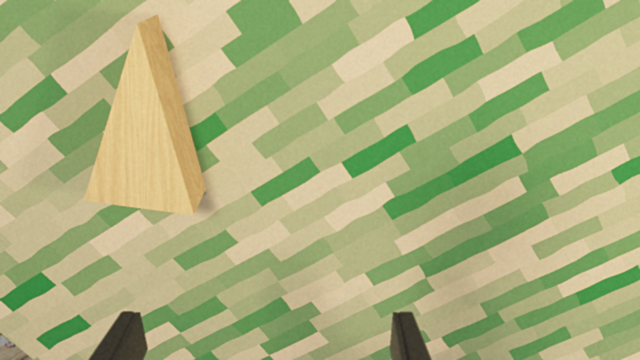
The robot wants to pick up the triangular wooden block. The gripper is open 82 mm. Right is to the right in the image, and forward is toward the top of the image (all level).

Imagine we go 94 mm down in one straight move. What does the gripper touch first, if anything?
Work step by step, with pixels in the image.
Path of the gripper's tip: (267, 330) to (286, 196)
Height above the table: 167 mm to 73 mm
Nothing is in the way.
Answer: Nothing
